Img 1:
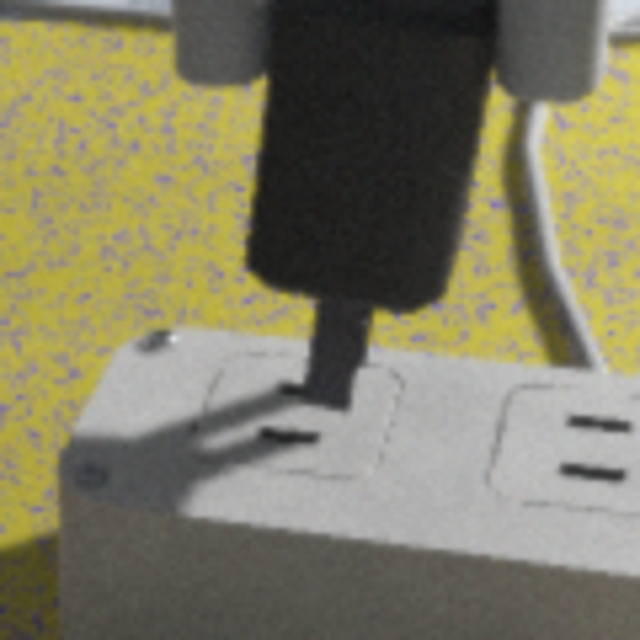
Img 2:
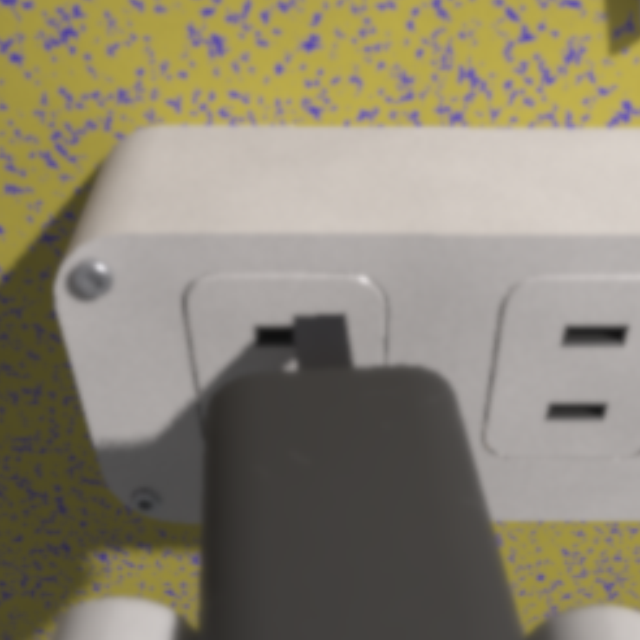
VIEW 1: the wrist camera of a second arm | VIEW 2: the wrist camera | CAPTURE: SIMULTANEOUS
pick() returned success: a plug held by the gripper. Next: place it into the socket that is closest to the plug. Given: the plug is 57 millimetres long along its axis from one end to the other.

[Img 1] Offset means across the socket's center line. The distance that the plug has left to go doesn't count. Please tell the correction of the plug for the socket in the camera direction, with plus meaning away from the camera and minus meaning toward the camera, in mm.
-3.7 mm
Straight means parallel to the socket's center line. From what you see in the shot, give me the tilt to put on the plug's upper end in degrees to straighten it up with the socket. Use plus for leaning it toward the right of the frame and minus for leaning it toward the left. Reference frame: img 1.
-5°
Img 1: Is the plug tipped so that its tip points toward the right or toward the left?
Its tip points toward the left.
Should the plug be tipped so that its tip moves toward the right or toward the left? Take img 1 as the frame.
Its tip should move toward the right.
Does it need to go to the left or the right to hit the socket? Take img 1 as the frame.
left
